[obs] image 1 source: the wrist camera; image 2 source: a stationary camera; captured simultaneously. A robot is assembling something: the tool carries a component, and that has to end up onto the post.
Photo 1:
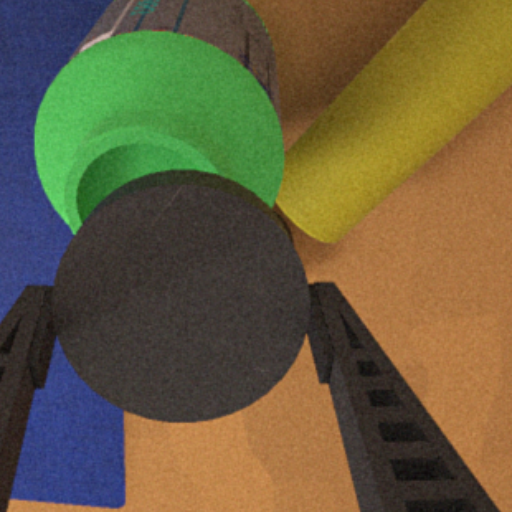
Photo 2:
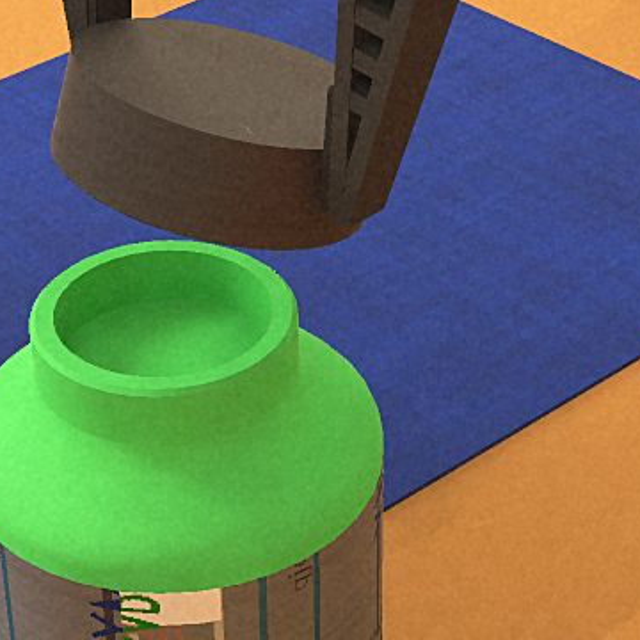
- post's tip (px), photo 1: x=146, y=209
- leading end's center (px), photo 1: x=183, y=283
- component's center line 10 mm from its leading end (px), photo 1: x=182, y=301
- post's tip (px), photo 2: x=163, y=310
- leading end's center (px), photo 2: x=207, y=177
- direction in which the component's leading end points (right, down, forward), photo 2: [-0.21, 0.89, 0.39]
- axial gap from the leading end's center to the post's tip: 29.0 mm
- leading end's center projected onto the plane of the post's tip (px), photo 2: x=215, y=340
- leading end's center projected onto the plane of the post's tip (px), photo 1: x=194, y=210
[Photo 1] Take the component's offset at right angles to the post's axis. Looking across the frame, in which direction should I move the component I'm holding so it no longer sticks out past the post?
To the left.
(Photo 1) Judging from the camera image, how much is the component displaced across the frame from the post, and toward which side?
11.3 mm toward the right
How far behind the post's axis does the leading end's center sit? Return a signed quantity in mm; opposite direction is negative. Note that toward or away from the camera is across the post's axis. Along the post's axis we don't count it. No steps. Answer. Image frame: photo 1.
-2.6
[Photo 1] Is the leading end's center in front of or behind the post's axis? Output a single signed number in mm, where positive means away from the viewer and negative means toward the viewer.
-2.6
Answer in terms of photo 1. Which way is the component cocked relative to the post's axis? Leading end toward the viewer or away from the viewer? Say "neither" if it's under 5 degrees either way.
away
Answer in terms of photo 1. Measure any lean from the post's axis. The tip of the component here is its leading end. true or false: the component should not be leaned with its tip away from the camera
true
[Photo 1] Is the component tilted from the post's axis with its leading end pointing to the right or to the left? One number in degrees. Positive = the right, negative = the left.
0
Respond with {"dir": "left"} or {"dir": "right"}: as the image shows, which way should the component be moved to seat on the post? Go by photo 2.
{"dir": "left"}
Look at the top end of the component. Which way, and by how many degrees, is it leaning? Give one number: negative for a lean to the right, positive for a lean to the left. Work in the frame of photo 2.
-16°
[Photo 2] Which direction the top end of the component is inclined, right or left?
It is inclined to the right.
